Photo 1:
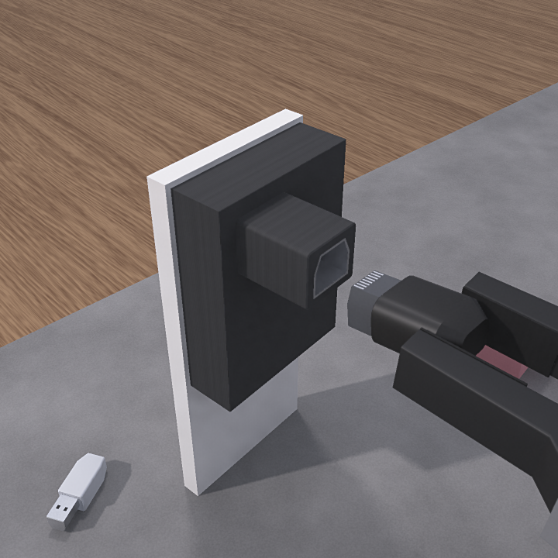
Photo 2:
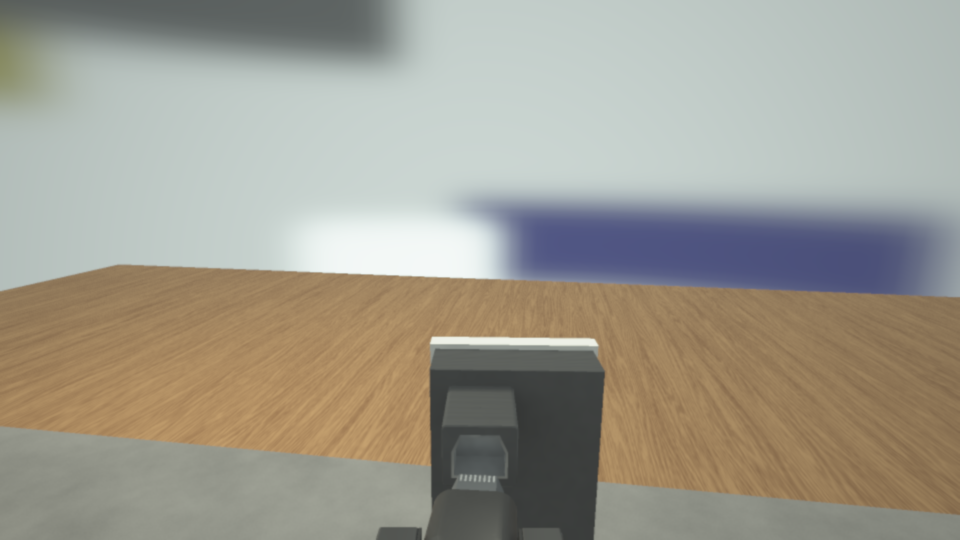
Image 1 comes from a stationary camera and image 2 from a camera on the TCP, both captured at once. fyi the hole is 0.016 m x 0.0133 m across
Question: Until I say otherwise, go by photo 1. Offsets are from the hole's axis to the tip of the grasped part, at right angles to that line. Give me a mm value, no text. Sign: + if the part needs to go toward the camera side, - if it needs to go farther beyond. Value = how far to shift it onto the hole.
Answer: 2.9
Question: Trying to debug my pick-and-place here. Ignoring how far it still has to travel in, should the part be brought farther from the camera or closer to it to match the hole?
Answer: Closer
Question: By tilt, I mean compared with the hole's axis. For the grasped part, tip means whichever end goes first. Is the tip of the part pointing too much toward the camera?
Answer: No
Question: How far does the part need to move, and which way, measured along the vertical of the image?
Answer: 3.8 mm toward the top
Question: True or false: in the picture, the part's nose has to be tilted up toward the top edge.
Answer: True
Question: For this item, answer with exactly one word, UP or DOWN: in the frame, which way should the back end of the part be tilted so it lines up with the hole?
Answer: DOWN
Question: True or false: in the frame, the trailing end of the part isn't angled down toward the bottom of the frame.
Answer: True
